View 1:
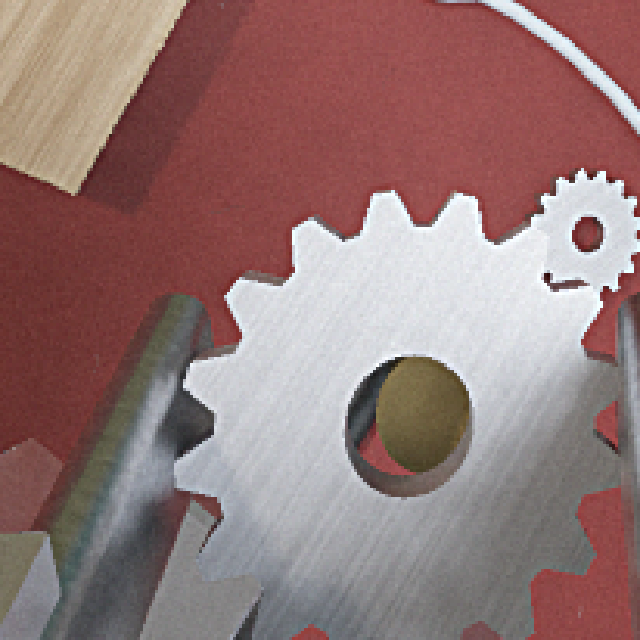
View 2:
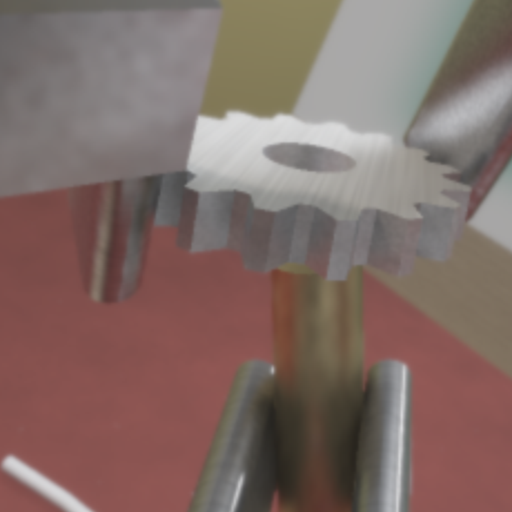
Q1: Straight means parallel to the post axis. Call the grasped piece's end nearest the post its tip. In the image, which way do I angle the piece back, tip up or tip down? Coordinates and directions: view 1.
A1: Tip down
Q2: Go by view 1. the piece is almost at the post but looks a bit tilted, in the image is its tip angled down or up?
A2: its tip is angled up.
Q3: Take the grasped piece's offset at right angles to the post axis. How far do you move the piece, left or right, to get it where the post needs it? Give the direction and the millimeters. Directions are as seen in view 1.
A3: 1.8 mm right
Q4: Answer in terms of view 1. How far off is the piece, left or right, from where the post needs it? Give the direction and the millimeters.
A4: 1.8 mm left
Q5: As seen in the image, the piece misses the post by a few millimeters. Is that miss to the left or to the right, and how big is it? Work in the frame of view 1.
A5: To the left, 1.8 mm
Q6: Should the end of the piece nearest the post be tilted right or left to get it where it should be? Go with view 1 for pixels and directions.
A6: right
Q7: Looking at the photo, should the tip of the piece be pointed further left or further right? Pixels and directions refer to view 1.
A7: It should be pointed further right.
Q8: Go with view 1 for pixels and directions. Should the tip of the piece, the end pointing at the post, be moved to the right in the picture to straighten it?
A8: Yes
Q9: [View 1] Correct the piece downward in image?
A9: Yes
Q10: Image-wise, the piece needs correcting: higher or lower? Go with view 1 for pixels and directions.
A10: Lower
